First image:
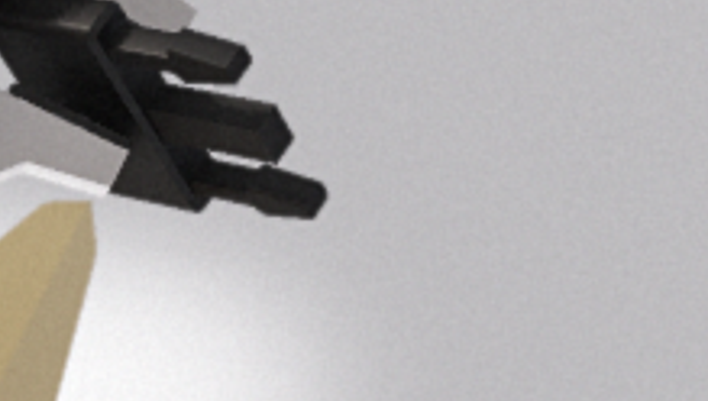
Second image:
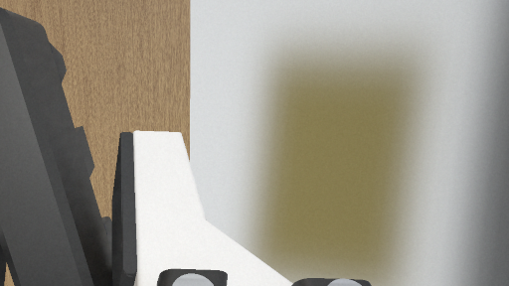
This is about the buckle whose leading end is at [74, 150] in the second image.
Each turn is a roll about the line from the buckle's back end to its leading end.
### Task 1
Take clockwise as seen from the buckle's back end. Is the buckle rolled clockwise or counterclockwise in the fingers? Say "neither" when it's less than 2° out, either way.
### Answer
Counterclockwise
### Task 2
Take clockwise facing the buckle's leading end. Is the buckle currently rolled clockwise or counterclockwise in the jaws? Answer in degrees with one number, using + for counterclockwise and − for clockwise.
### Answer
-18.7
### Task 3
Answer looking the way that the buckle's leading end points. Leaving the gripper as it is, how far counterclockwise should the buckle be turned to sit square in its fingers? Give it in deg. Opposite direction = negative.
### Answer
-18.7
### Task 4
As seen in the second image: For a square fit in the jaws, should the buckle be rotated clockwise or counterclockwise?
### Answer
Clockwise
